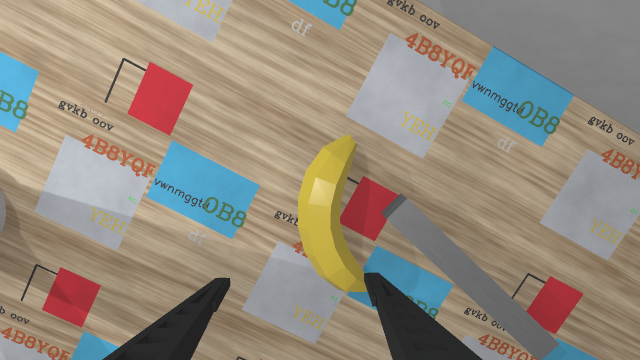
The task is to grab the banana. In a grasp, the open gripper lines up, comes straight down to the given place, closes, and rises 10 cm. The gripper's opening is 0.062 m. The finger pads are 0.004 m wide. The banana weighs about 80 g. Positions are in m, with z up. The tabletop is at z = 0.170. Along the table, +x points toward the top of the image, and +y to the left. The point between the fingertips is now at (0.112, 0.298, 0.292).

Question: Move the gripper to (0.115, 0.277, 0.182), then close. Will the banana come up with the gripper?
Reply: Yes.

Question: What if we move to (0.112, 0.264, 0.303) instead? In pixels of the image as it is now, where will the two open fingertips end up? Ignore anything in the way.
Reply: (304, 292) and (447, 287)

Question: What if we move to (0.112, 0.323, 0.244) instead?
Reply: (210, 244) and (311, 241)
